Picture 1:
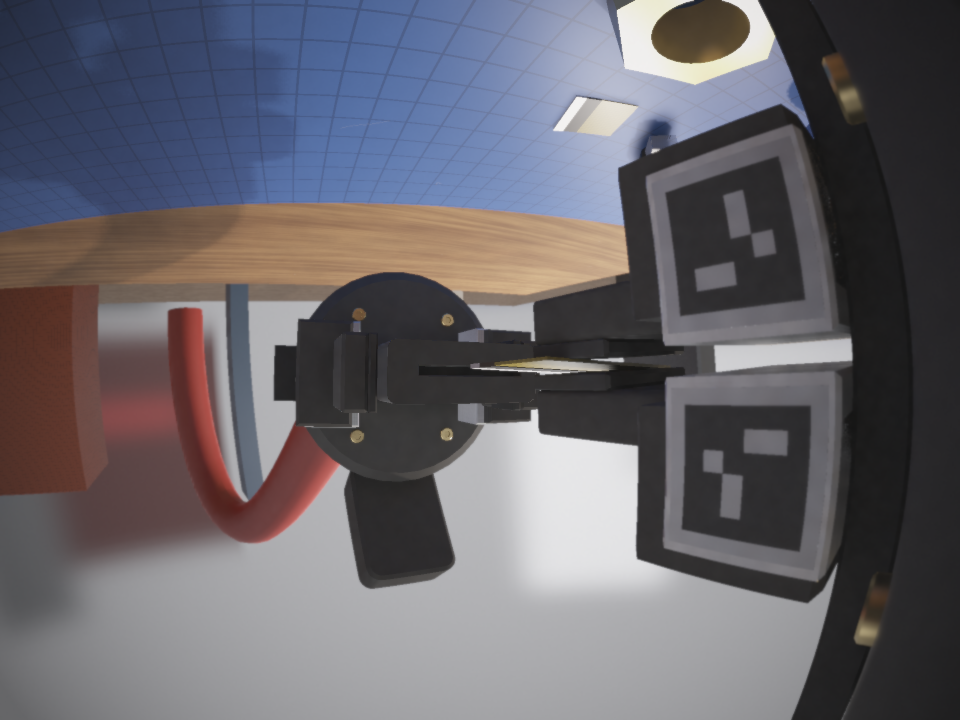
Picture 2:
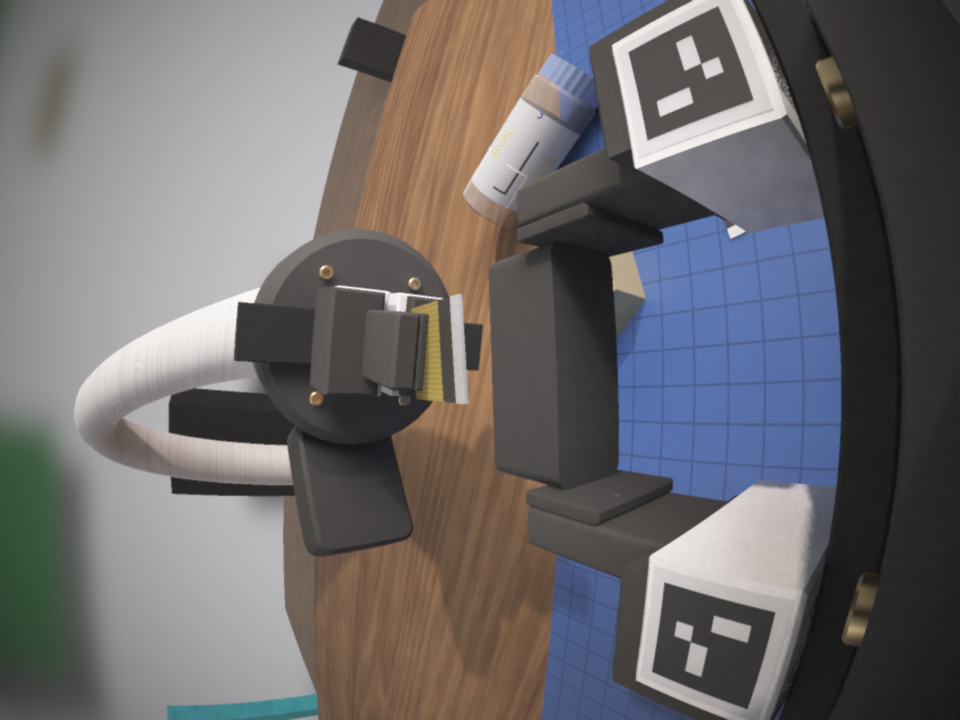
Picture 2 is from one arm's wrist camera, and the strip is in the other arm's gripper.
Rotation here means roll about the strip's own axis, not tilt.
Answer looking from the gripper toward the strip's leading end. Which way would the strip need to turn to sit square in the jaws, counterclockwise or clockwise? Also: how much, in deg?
counterclockwise, 5°
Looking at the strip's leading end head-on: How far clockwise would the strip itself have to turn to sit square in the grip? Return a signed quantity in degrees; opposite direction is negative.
5
